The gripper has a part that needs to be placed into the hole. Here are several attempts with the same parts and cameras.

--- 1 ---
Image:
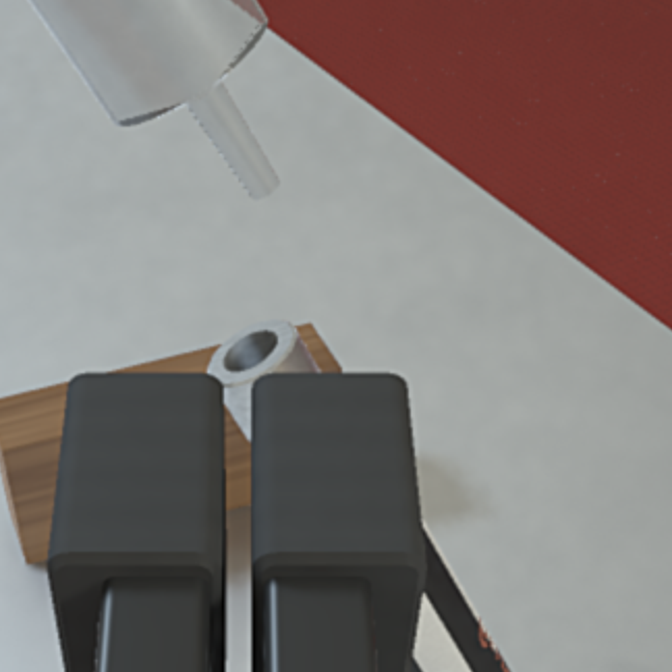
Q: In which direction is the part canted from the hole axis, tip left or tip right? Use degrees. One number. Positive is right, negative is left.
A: 3

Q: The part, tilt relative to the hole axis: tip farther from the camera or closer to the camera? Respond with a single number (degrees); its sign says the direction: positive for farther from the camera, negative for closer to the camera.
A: -4

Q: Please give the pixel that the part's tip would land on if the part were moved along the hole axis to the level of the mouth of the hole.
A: (328, 300)

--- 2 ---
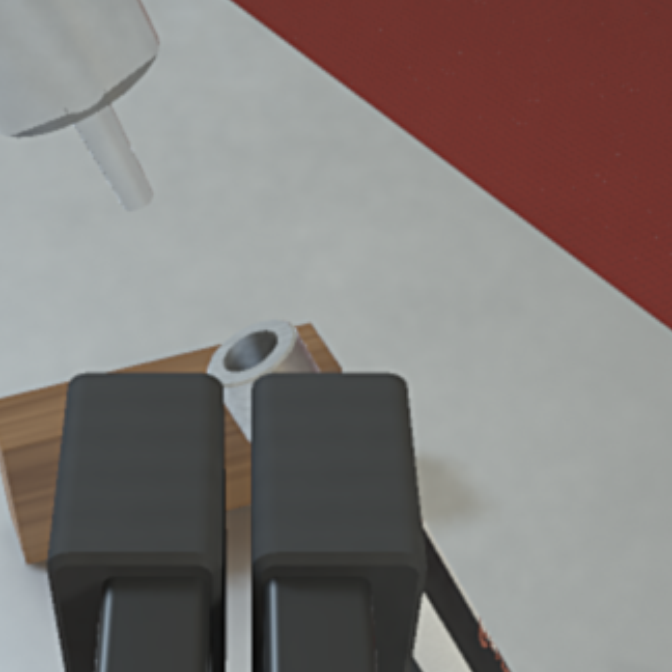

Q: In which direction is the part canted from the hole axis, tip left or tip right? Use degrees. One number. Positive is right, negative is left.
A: -3

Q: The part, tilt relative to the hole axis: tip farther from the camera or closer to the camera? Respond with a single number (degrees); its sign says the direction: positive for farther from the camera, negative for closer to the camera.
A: 6

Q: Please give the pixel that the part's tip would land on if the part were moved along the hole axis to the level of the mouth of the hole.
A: (233, 352)

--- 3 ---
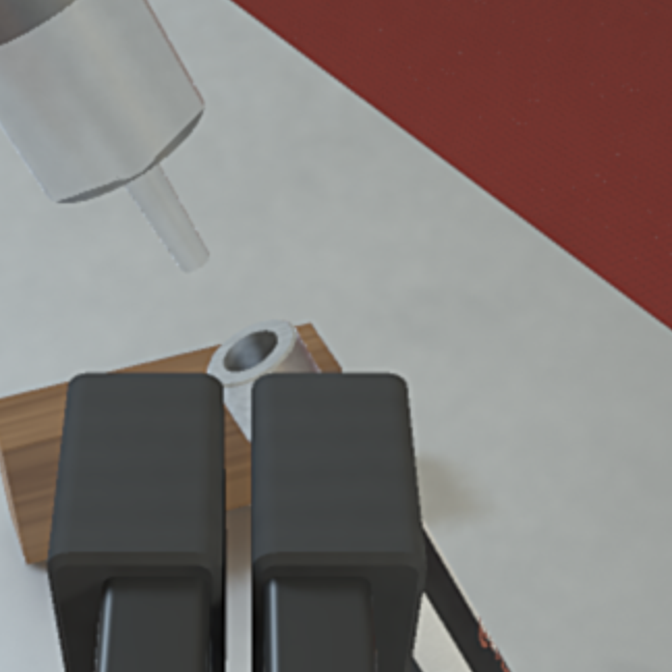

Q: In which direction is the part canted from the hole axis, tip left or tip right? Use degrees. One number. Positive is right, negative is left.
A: 0

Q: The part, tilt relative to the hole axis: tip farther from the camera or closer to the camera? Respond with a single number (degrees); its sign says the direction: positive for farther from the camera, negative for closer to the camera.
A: 0

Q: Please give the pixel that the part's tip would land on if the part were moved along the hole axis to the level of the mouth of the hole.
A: (250, 351)

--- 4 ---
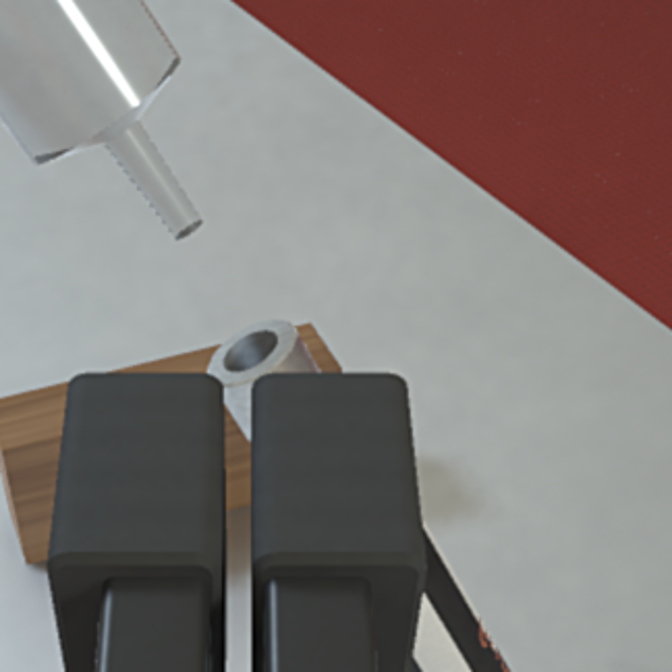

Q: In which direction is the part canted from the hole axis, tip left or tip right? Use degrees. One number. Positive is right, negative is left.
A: 3

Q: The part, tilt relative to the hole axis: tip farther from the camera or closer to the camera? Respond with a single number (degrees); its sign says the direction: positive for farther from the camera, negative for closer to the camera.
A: -10

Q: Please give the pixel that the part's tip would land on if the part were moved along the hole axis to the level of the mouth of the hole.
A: (257, 341)

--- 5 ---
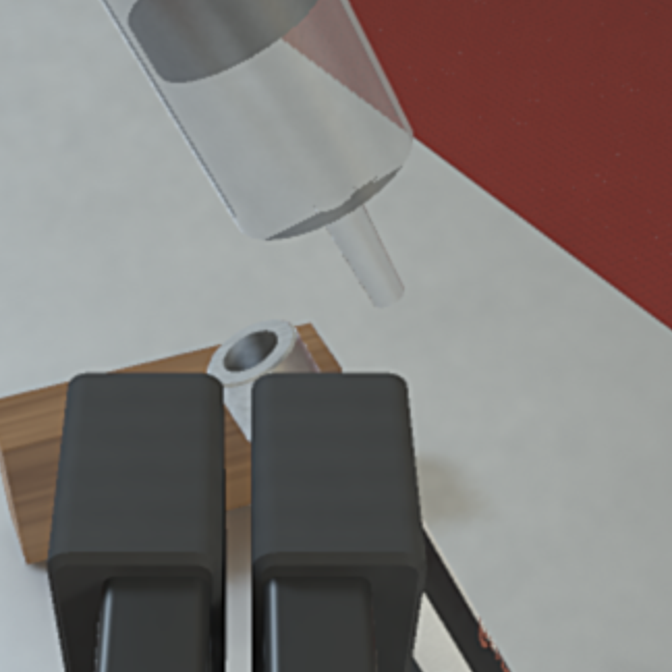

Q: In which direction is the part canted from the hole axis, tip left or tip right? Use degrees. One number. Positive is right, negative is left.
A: 1

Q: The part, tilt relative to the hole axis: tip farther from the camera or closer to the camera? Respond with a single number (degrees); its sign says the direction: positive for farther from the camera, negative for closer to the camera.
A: 1

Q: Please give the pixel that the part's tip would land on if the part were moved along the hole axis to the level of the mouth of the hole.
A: (410, 337)

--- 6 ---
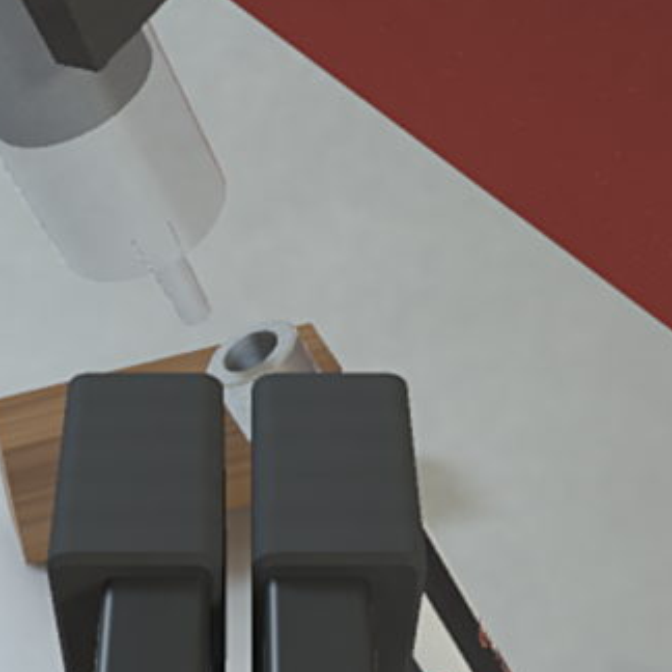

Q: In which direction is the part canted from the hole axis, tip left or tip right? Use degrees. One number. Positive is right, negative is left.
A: -3

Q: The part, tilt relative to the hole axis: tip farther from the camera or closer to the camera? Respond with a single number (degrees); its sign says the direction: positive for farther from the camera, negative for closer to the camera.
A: 13

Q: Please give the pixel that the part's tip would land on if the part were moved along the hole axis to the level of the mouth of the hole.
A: (226, 362)

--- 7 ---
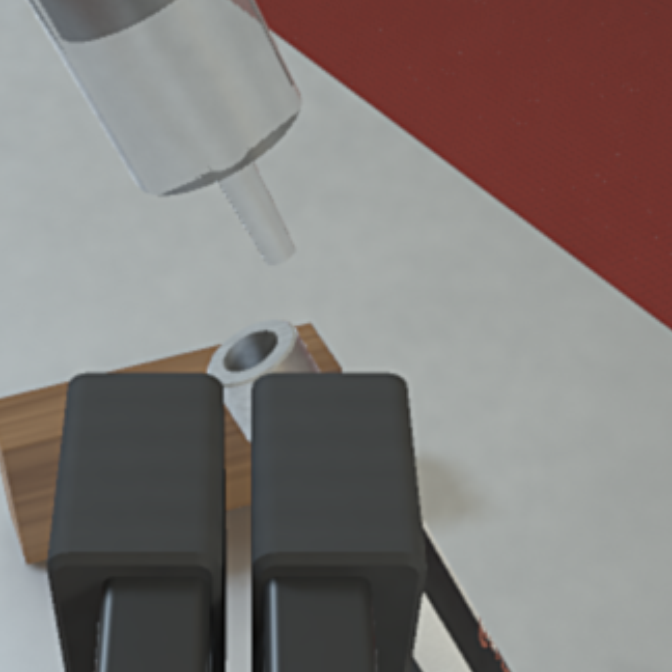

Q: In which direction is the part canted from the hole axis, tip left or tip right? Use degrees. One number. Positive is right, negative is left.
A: -1

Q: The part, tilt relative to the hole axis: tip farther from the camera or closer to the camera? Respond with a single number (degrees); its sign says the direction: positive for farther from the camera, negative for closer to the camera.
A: 2

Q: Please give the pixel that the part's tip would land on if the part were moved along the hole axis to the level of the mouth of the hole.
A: (319, 323)

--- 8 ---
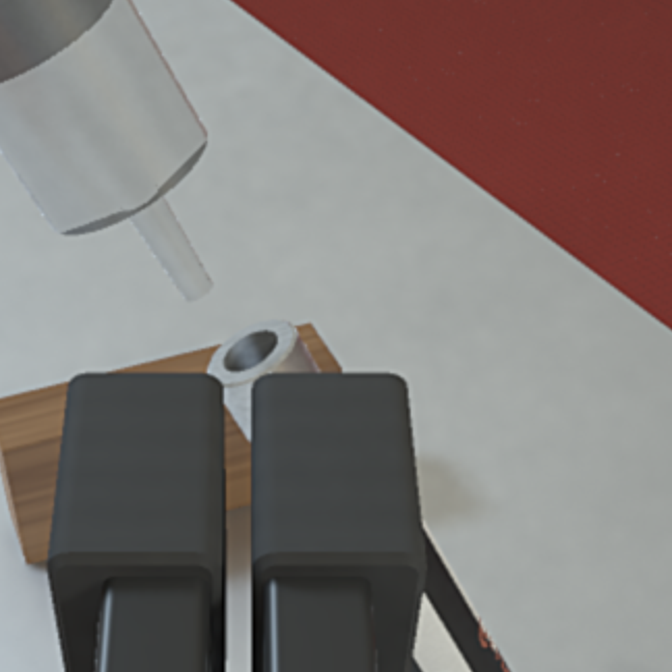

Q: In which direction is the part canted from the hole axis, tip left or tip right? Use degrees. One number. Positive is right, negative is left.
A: 0

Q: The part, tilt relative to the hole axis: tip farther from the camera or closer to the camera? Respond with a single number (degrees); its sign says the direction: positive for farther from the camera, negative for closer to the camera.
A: 0

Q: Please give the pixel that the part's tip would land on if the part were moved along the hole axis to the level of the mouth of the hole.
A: (241, 360)
